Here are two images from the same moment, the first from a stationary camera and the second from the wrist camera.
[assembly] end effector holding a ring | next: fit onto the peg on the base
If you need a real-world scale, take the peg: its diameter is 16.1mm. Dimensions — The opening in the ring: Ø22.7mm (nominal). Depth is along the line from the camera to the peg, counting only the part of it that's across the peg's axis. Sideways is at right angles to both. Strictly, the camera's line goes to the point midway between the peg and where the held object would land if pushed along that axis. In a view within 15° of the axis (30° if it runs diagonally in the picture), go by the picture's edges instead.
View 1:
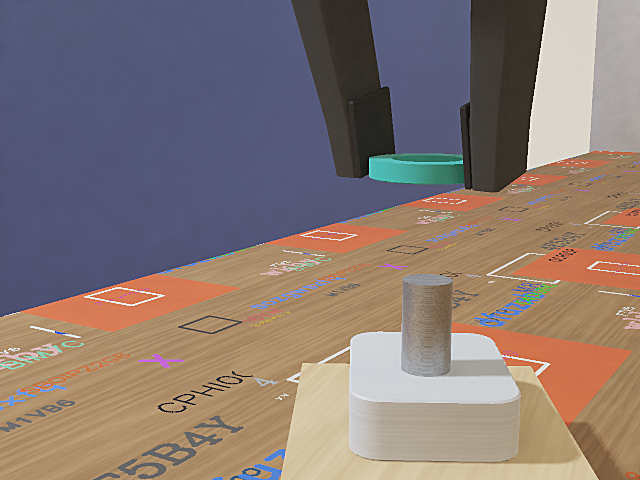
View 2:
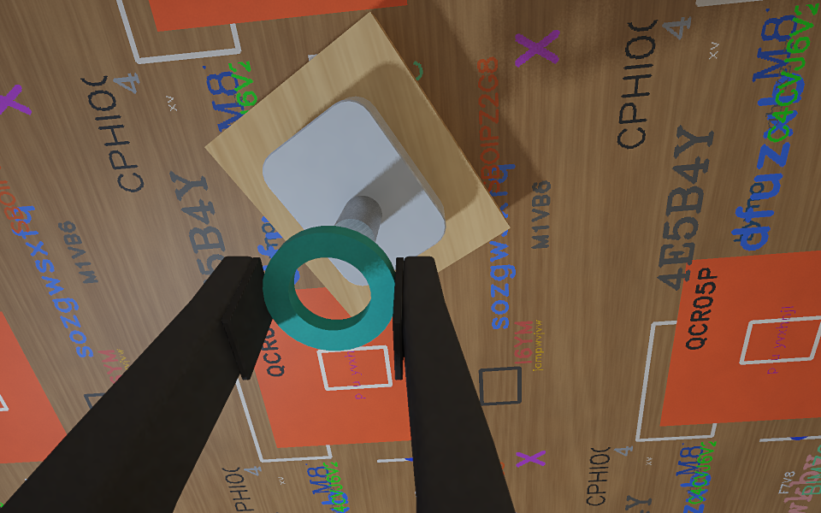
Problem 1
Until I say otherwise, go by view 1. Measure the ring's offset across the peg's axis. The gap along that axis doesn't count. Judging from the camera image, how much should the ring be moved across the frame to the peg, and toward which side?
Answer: 0.8 mm toward the right
